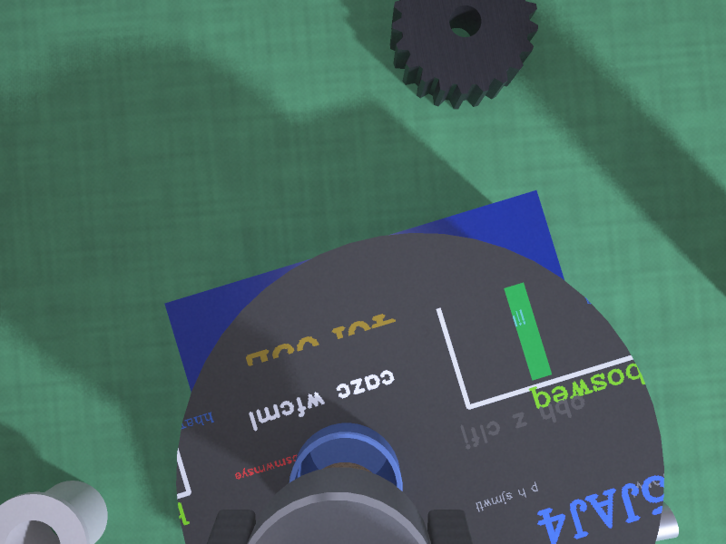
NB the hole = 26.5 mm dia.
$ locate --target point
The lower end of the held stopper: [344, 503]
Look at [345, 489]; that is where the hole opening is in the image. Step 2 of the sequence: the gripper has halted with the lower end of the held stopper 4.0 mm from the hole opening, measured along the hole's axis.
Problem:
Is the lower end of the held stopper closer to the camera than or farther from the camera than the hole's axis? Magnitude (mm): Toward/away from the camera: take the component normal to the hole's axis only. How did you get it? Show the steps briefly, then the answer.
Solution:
Leading end at [344, 503], hole at [345, 489]
Gap along the axis ≈ 4.0 mm
Pushed straight in, it lands at [345, 496]
Its miss has a component of 6.9 px farther from the camera
Scale that way ≈ 3.92 px/mm
Offset = 6.9 / 3.92 = 1.8 mm
Final answer: 1.8 mm farther
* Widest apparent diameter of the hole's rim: 104 px
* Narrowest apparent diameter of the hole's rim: 102 px
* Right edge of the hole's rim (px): [397, 493]
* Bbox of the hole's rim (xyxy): [294, 438, 397, 541]
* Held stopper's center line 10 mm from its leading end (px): [343, 523]
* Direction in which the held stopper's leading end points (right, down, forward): [0.00, 0.01, 1.00]
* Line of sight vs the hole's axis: 23°
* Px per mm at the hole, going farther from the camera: 3.9
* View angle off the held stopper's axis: 24°
